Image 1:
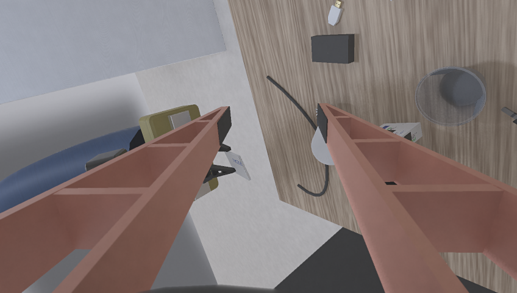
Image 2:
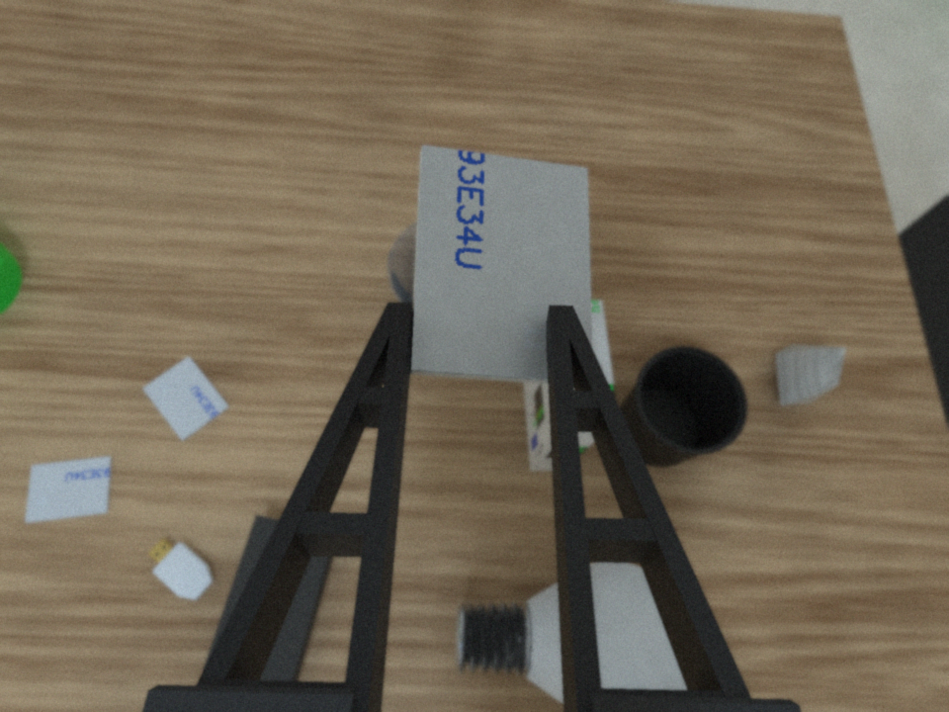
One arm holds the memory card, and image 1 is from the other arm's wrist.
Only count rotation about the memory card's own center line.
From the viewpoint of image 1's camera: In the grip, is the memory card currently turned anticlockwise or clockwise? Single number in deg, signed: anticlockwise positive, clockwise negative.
12
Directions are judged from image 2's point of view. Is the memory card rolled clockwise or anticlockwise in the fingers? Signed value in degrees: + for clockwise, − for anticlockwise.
12
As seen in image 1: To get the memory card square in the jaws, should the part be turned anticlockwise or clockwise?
clockwise
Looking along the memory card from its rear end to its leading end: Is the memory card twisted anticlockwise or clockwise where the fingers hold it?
clockwise
